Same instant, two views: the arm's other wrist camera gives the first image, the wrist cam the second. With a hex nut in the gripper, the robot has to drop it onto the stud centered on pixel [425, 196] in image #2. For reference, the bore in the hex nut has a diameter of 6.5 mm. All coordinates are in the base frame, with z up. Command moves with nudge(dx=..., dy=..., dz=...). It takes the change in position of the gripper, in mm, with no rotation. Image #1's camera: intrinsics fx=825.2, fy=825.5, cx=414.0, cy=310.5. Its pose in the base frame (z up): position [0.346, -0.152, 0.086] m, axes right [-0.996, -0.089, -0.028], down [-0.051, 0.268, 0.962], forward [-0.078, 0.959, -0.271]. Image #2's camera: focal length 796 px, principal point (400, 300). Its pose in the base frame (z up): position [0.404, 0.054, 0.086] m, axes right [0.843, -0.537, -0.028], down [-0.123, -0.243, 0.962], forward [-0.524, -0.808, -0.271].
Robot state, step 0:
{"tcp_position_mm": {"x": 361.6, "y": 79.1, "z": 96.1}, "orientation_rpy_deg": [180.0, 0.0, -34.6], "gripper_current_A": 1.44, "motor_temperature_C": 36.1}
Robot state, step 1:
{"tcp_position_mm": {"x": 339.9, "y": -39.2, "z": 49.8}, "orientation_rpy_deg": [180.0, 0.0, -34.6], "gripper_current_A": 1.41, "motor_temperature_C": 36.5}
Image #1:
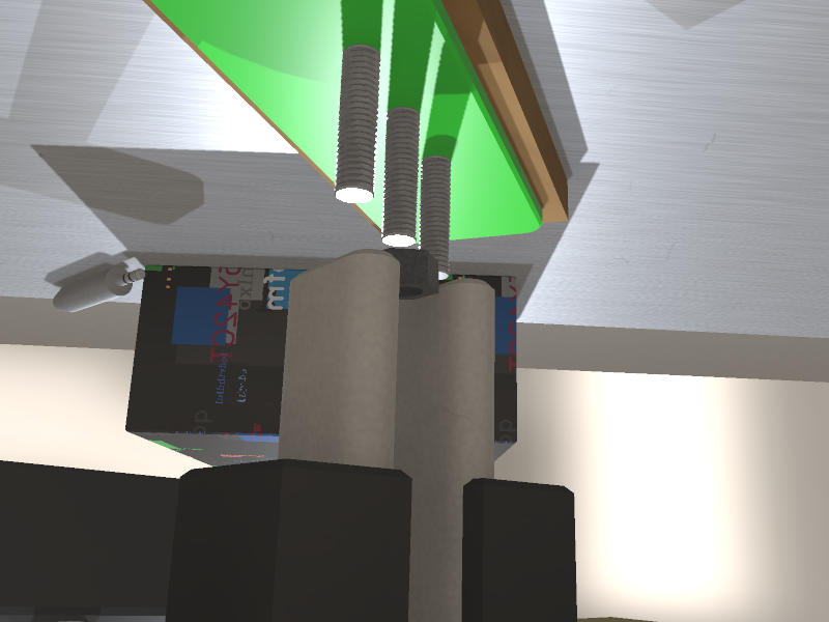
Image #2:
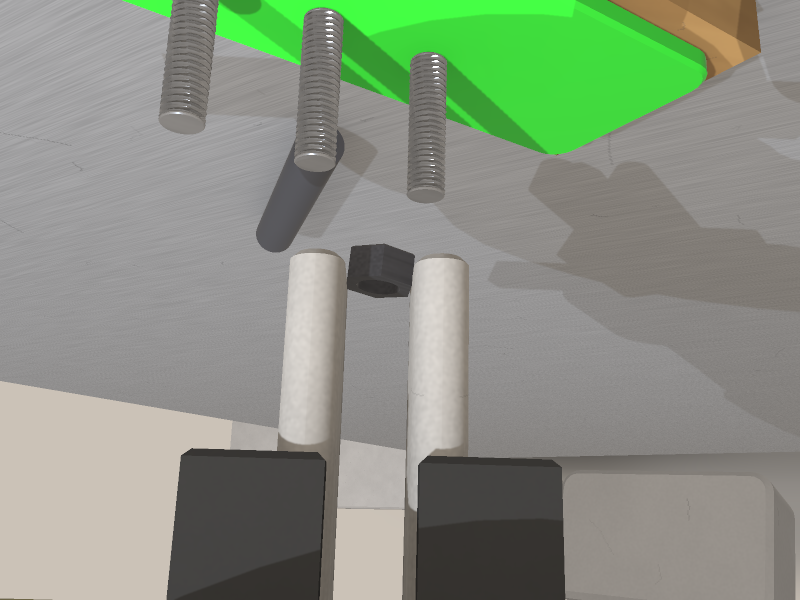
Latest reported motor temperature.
36.5 C

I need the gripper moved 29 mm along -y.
nudge(dx=0.0, dy=-29.0, dz=0.0)
